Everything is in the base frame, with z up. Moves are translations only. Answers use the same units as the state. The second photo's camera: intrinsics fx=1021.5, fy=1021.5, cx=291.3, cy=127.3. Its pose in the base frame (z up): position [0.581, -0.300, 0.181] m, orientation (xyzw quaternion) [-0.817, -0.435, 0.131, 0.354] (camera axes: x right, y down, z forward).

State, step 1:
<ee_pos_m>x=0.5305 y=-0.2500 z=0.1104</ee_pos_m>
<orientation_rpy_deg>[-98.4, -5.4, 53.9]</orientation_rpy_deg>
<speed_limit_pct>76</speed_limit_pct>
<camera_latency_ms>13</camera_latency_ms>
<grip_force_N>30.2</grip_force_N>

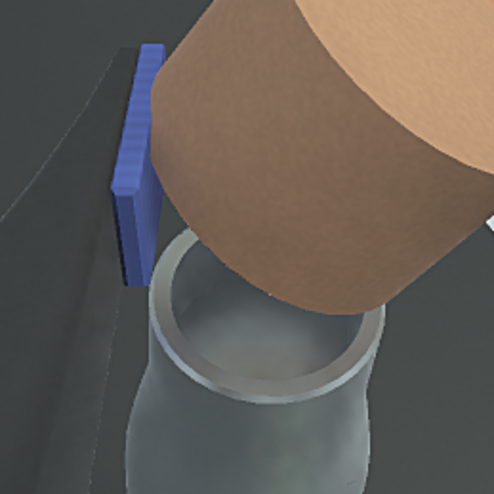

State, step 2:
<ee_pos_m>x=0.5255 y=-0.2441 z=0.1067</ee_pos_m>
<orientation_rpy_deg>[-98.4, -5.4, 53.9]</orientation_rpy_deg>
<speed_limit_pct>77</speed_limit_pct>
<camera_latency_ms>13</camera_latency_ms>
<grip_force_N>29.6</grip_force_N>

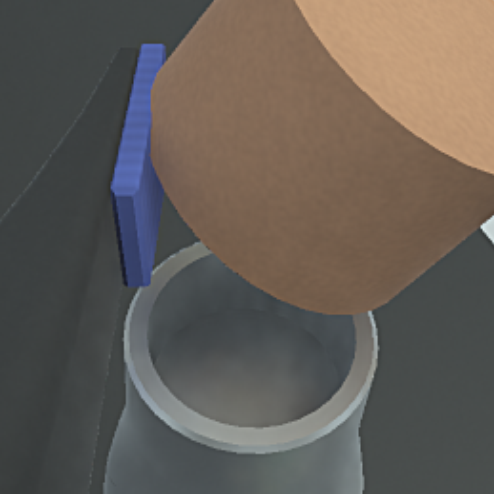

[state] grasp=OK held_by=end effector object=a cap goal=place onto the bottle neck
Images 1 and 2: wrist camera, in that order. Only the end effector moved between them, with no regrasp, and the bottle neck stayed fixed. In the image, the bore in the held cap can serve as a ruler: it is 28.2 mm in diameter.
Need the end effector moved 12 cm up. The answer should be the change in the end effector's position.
x=0.0000 y=0.0000 z=0.1200
